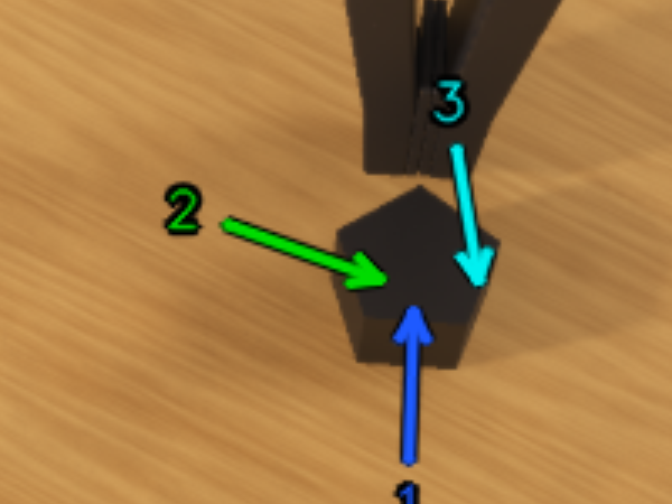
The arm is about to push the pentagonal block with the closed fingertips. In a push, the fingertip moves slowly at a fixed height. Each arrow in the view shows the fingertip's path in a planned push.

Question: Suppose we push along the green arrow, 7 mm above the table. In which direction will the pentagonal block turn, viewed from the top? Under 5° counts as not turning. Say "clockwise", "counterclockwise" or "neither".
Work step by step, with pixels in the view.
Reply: The push goes from (227, 224) to (379, 279).
In the view, it goes mostly right.
The center of mass is at (413, 282). Projected to the push's height, it's at (411, 290).
The push's line passes through the center of mass.
Pushing right, through the center of mass, slides it with almost no turn.
Answer: neither
